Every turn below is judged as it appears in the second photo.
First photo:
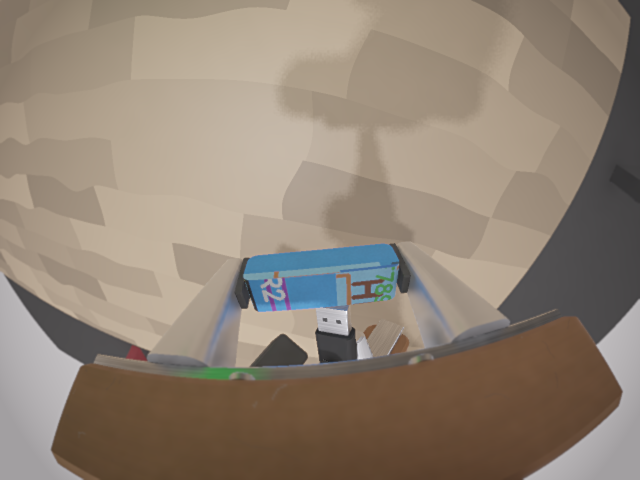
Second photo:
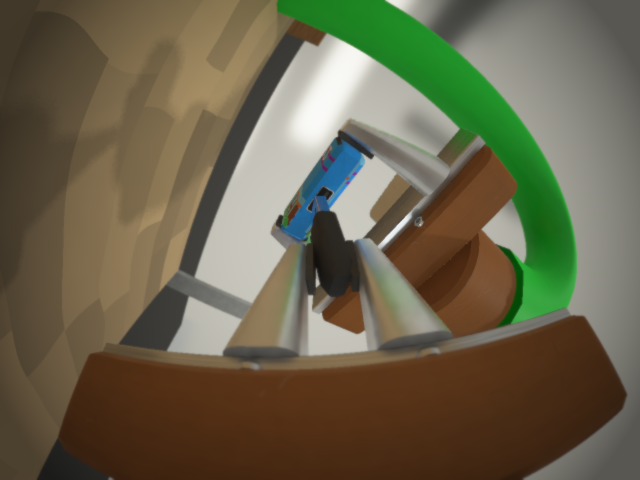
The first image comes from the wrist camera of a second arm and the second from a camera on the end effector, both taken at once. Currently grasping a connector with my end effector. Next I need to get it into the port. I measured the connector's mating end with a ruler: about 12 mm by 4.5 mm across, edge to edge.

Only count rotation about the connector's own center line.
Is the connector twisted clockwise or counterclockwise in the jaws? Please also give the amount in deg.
clockwise, 15°
